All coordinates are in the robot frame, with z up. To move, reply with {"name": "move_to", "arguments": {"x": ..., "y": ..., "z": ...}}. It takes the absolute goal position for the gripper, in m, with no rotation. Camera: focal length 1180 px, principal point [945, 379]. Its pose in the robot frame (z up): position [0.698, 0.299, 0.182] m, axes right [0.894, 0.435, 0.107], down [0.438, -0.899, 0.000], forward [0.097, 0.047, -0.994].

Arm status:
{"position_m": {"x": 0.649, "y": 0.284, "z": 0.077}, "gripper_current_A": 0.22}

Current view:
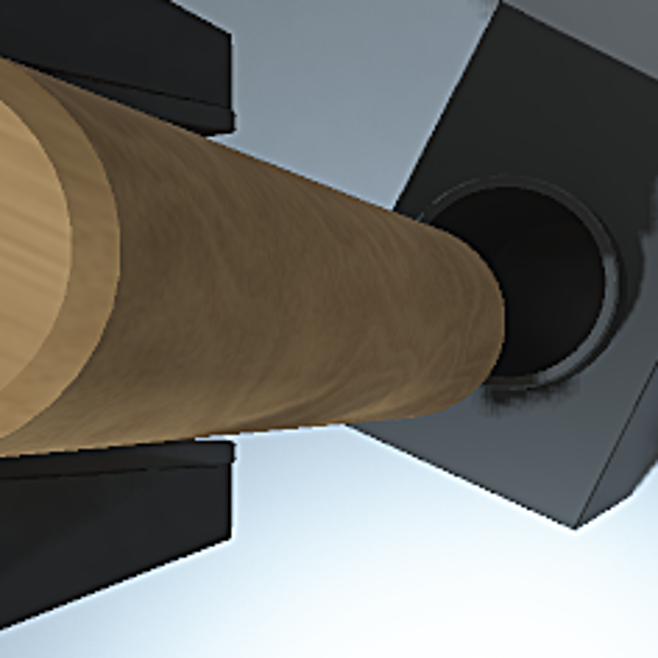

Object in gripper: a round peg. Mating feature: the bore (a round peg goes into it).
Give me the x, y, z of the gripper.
{"x": 0.649, "y": 0.284, "z": 0.077}
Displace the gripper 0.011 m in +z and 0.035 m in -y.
{"name": "move_to", "arguments": {"x": 0.649, "y": 0.249, "z": 0.088}}
